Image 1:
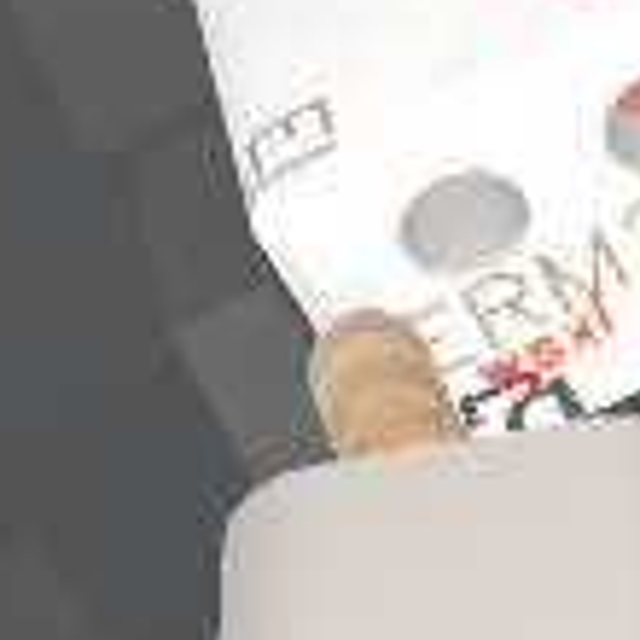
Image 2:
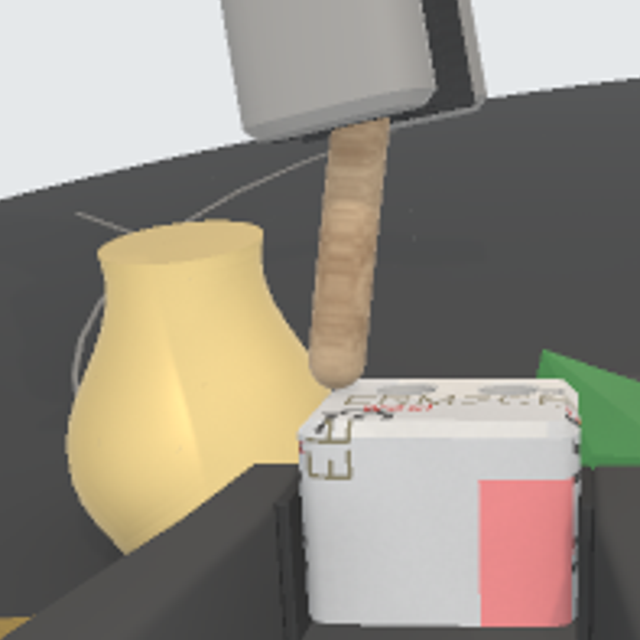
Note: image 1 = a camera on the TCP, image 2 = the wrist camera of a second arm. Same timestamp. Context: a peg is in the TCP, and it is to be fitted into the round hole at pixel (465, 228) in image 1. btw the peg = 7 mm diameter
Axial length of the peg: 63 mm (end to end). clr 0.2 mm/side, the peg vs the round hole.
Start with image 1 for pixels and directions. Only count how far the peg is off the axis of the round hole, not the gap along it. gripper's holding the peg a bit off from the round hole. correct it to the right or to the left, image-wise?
to the right
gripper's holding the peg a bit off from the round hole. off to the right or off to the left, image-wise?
to the left
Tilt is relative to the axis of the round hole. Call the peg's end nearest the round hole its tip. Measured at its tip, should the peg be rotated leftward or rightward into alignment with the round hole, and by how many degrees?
Rightward, 4°
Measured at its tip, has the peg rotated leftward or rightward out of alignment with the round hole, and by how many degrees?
Leftward, 4°
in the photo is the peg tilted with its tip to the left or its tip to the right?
left
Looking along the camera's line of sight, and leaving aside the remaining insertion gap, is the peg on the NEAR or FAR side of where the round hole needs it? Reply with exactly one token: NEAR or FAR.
FAR
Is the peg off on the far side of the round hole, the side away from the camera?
Yes
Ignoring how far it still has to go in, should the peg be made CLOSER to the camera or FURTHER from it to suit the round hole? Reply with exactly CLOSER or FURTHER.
CLOSER
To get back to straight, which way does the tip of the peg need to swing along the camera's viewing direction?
Toward the camera
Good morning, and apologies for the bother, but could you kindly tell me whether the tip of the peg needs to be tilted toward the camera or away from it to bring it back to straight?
Toward
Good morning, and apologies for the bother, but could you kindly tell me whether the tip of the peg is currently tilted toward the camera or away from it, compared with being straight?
Away
